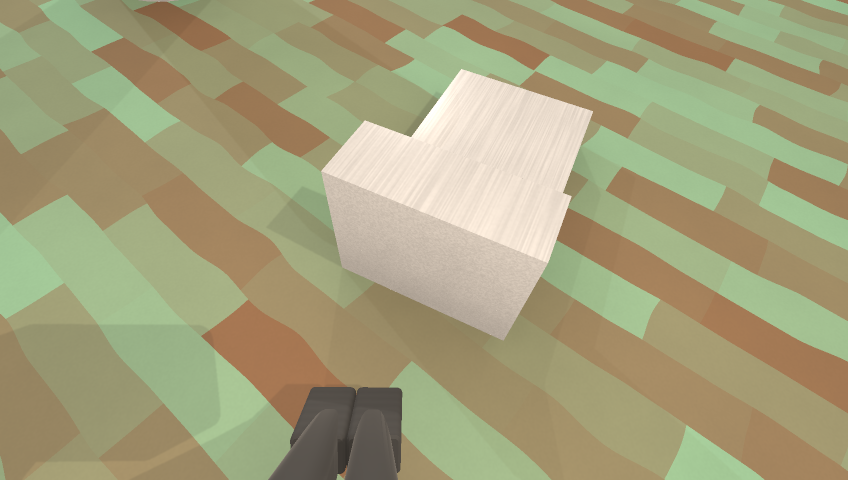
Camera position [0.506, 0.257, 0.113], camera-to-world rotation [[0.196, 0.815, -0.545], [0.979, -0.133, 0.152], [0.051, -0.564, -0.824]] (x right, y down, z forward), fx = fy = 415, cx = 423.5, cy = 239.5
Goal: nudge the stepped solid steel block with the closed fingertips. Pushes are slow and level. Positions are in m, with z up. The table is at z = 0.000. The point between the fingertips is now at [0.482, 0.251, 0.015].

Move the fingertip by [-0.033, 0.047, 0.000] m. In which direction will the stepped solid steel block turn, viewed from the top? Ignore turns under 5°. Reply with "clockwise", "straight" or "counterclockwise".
counterclockwise
